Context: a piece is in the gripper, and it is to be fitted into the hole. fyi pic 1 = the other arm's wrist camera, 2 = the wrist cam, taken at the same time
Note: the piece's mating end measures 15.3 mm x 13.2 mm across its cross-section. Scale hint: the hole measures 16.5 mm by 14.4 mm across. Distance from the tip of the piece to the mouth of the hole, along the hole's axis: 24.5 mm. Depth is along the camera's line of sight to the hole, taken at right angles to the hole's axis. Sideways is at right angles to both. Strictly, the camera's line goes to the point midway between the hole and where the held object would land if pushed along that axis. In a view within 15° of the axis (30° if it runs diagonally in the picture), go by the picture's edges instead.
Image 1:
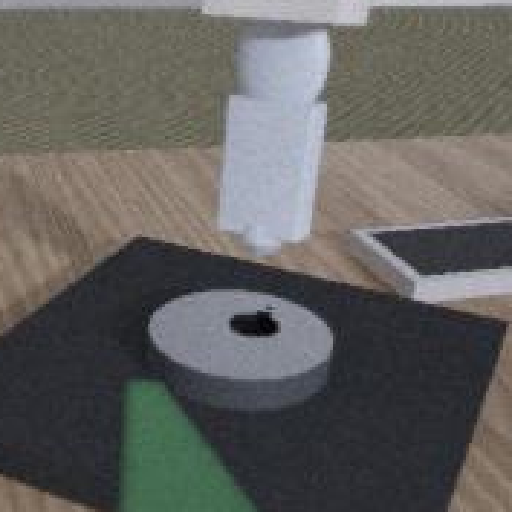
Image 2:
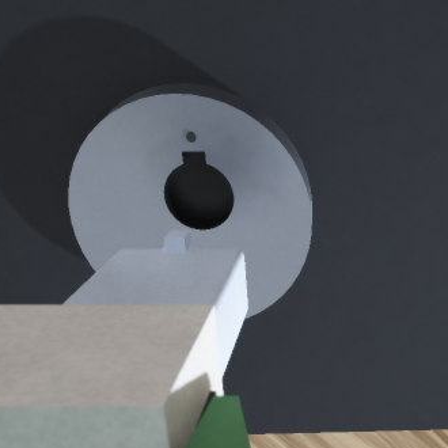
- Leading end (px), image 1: [259, 251]
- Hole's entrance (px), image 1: [254, 325]
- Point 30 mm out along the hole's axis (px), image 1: [266, 224]
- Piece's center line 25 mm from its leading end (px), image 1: [271, 153]
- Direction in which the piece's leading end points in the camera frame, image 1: [-0.06, 0.90, 0.42]
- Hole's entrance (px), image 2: [199, 196]
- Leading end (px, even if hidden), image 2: [190, 272]
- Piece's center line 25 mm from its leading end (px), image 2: [156, 322]
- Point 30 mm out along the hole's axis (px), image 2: [176, 257]
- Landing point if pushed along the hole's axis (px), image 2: [206, 222]
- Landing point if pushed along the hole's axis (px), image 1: [250, 334]
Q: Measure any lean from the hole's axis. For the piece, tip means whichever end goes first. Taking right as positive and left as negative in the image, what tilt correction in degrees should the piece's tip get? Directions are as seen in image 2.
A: -6°
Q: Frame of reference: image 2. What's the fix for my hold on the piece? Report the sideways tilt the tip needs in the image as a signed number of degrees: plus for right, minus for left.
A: -6°
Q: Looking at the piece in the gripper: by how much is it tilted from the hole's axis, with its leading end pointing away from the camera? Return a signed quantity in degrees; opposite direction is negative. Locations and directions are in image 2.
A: 6
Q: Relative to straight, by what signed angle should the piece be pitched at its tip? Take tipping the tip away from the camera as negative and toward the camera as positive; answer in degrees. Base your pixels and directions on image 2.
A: +6°
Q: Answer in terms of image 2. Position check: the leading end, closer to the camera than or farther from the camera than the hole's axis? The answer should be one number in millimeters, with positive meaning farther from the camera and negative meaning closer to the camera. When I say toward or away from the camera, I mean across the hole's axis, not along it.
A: 4.6
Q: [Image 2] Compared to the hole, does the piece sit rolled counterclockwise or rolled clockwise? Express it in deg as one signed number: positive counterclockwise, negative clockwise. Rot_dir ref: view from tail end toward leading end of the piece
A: 0
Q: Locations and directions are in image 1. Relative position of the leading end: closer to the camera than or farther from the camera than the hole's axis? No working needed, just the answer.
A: Closer
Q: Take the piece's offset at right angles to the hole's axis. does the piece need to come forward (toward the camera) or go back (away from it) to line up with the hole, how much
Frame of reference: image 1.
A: back, 5.6 mm
